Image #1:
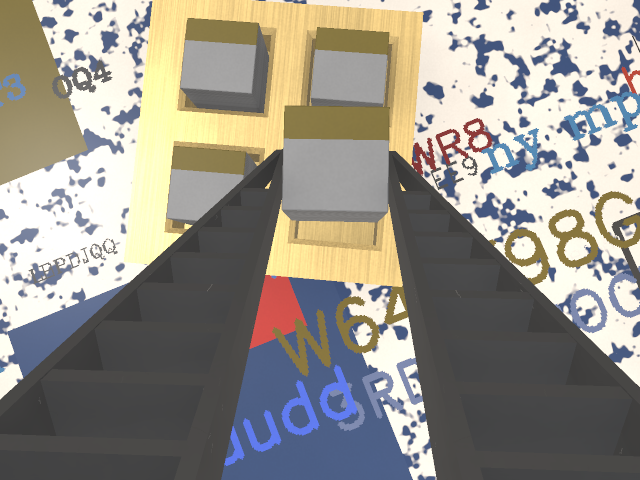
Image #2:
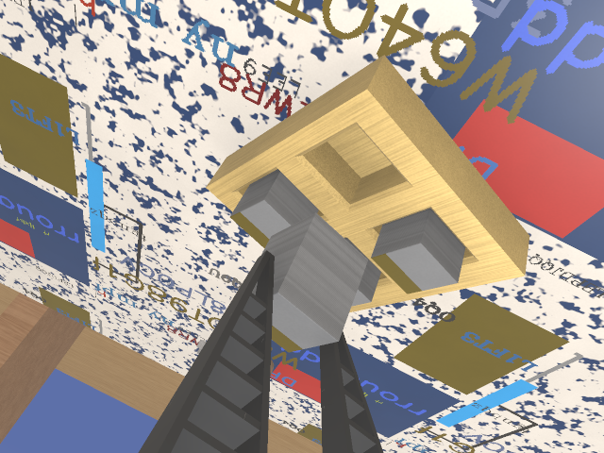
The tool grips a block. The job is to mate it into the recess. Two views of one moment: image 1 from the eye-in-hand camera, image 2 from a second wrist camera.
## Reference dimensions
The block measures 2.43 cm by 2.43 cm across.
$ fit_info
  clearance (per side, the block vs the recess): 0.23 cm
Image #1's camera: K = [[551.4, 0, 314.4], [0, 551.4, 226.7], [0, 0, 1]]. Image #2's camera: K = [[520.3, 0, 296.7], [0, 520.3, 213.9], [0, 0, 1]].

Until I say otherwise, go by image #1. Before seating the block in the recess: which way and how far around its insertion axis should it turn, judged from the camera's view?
clockwise 4°

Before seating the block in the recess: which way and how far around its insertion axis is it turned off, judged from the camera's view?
counterclockwise 4°

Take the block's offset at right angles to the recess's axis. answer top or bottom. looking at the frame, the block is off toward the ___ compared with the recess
top

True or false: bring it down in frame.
True

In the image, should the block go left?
No

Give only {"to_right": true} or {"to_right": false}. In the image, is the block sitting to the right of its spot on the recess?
{"to_right": false}
